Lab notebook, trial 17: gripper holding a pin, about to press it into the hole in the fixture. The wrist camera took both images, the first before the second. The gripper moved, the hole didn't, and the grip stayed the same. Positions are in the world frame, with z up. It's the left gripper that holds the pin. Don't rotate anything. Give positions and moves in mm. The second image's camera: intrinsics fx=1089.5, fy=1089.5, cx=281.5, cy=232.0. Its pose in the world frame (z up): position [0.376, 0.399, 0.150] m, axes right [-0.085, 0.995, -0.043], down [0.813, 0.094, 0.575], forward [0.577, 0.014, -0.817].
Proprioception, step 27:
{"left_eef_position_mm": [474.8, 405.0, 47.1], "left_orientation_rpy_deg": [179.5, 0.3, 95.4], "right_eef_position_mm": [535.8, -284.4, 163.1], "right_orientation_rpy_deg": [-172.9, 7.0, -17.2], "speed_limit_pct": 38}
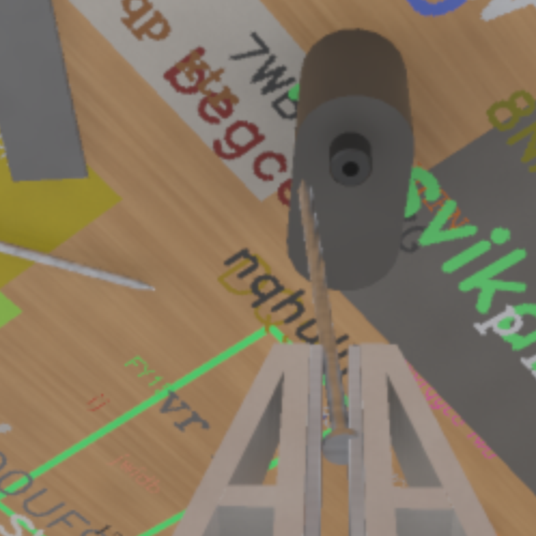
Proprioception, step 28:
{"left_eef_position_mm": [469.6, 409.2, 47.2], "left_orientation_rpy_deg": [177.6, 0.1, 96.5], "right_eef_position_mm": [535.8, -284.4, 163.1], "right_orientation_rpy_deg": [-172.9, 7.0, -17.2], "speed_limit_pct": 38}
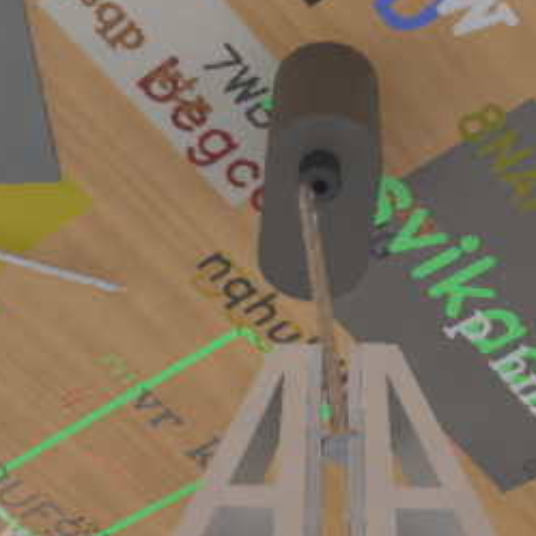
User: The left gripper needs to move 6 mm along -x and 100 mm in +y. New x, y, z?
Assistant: [463.6, 509.2, 47.2]

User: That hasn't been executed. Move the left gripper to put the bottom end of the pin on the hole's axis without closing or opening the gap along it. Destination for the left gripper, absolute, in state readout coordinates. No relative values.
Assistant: [470.7, 411.8, 47.2]
